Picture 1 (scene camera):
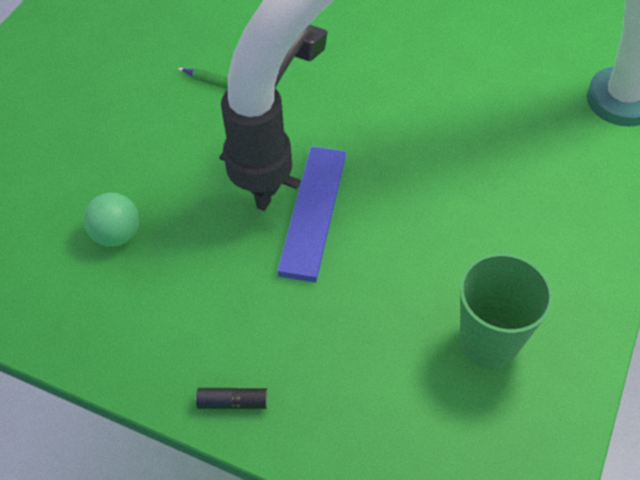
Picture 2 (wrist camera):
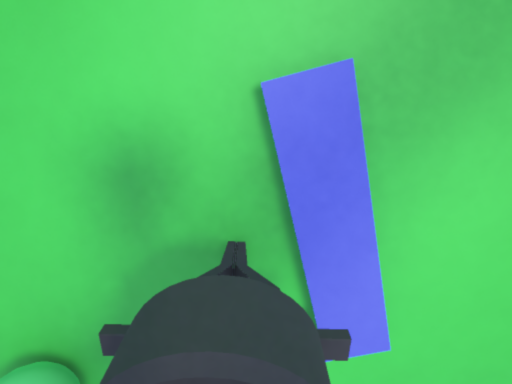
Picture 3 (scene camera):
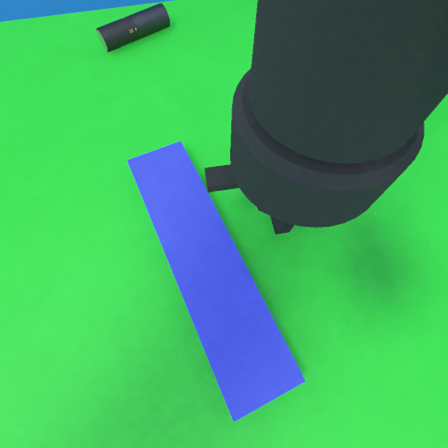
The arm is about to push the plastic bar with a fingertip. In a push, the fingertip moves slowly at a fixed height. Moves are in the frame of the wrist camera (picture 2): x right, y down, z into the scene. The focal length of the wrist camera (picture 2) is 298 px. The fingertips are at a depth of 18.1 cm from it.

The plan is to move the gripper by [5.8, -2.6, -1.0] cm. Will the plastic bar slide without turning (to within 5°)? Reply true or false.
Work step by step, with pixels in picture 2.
The push goes from [236, 253] to [336, 212].
In picture 2, it goes mostly right.
The center of mass is at [334, 233].
The push's line passes above the center of mass.
Pushing right, above the center of mass, turns it clockwise.
Answer: false
